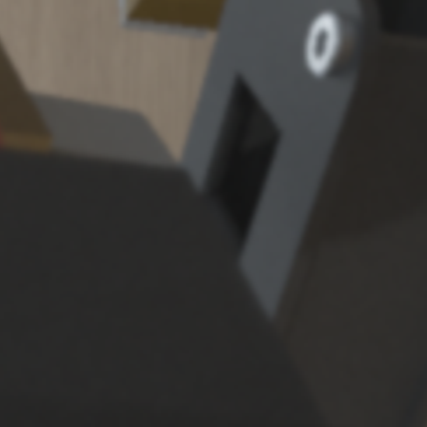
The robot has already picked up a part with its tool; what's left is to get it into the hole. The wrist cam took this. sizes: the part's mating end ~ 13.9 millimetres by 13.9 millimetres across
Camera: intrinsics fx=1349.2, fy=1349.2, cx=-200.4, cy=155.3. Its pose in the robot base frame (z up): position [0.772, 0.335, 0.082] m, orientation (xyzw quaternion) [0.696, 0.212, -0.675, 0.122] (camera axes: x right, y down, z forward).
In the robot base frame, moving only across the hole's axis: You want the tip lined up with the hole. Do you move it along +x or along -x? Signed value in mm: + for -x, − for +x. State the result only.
+10
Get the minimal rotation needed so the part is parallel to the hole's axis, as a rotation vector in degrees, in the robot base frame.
[6, -4, 0]
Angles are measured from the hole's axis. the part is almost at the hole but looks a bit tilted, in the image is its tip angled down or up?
its tip is angled down.
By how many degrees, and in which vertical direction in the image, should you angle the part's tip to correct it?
3° up
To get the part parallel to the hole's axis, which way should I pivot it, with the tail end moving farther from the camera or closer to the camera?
Farther
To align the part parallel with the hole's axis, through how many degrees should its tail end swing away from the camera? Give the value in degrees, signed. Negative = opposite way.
+6
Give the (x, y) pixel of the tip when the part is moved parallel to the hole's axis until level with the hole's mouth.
(264, 210)
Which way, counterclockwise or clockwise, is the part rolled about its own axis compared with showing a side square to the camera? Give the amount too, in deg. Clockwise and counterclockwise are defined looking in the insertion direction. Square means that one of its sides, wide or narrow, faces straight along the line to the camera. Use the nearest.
Clockwise, 25 degrees
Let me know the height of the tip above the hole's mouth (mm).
14 mm
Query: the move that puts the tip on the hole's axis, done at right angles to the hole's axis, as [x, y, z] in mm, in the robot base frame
[-10.3, 0.2, 0.0]
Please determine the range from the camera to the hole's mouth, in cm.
16.6 cm
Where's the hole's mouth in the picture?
(238, 165)
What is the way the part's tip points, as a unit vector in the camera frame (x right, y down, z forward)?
[0.97, 0.17, 0.17]
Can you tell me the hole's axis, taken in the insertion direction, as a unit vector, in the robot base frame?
[0.00, 0.00, -1.00]
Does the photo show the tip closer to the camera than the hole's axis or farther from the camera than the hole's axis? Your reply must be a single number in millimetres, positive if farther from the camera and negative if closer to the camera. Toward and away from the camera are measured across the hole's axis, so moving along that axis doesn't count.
-9
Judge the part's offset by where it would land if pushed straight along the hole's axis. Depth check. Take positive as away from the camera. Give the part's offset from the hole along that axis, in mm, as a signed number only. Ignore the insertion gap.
-9
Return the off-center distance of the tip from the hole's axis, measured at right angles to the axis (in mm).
10 mm
